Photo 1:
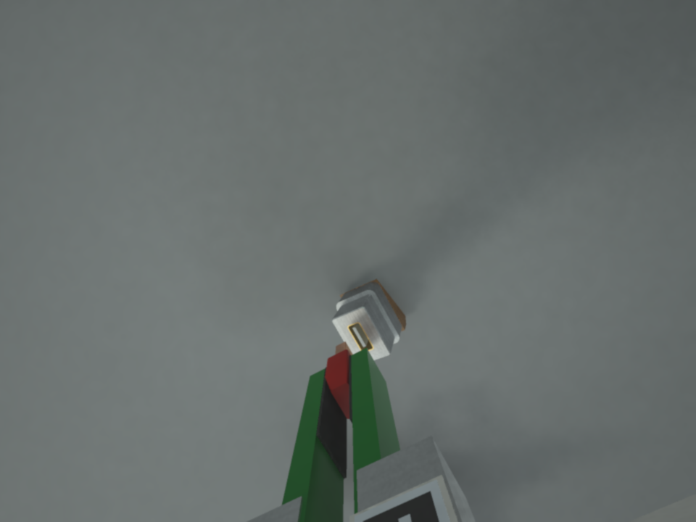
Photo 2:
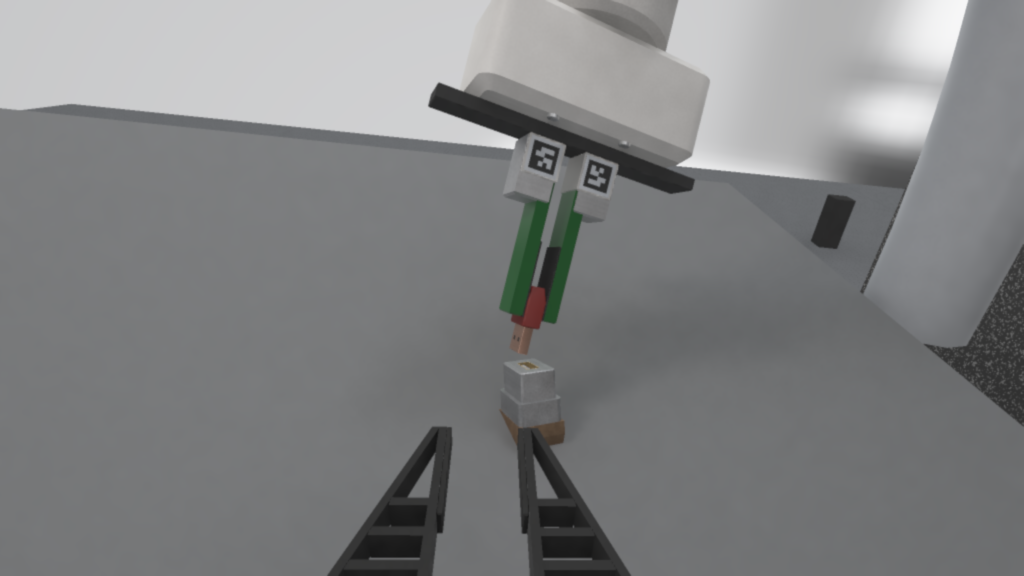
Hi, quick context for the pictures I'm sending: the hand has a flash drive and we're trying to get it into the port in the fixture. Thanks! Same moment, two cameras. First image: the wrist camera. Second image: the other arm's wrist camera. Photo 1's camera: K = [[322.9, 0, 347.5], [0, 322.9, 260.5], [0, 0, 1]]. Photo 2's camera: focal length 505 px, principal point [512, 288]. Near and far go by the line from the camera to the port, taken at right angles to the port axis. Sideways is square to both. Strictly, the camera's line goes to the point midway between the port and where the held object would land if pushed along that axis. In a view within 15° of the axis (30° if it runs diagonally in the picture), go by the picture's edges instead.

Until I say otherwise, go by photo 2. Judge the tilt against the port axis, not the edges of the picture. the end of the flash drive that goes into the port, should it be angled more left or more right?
right
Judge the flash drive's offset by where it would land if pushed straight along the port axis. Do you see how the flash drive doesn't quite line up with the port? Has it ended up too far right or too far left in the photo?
It's ended up too far left.
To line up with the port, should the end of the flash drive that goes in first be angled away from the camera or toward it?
away
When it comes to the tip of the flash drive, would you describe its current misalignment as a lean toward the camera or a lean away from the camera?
Toward
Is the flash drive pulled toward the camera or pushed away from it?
pulled
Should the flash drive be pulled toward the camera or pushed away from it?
pushed
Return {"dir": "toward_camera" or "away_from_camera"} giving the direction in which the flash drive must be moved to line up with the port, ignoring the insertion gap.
{"dir": "away_from_camera"}
